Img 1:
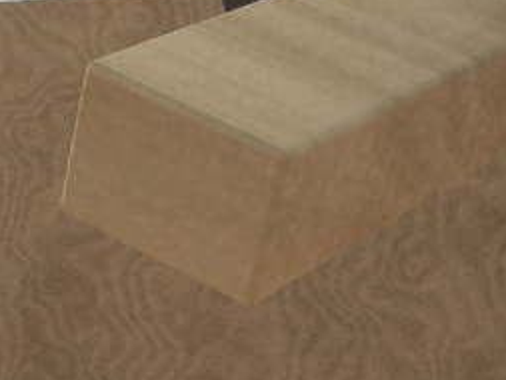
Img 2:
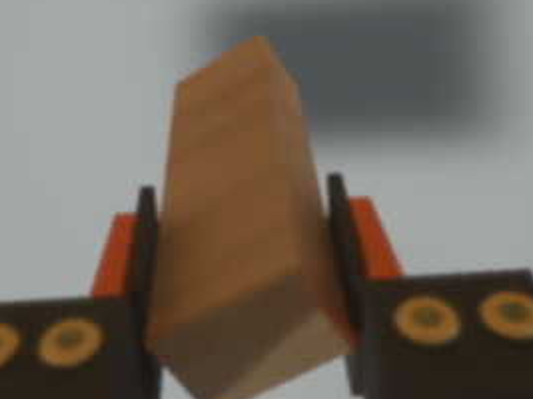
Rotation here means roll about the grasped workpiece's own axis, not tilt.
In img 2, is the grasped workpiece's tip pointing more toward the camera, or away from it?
Away

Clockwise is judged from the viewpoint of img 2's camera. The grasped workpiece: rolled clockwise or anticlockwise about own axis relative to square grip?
Anticlockwise

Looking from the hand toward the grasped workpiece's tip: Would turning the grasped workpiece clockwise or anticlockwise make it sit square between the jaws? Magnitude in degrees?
Clockwise, 28 degrees
